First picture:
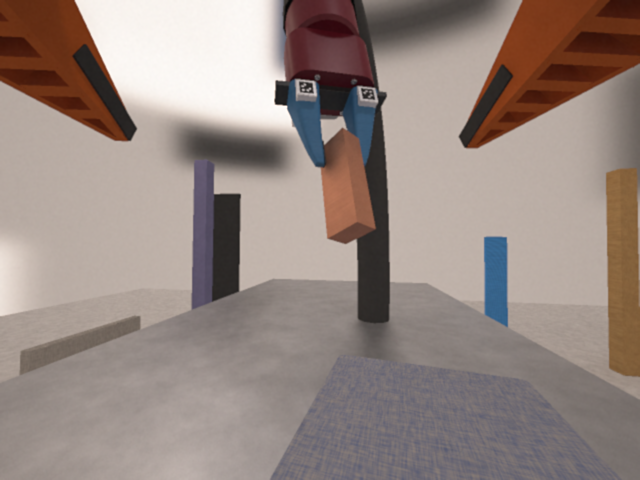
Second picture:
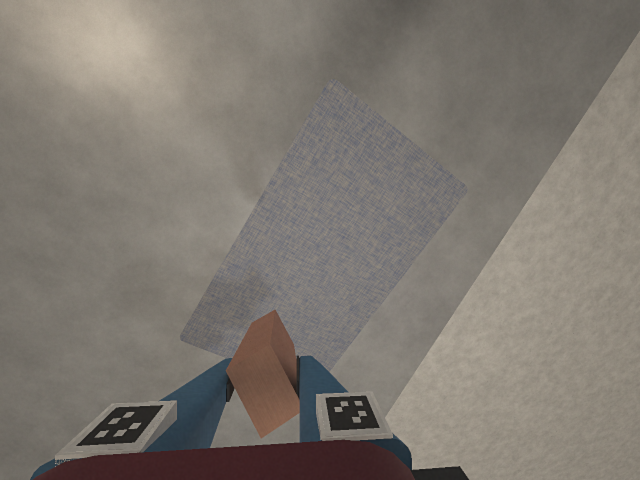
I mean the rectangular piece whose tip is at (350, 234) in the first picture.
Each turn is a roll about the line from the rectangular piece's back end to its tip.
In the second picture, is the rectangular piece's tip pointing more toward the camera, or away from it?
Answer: Away

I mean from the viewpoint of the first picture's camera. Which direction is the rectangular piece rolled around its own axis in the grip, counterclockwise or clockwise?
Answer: Clockwise
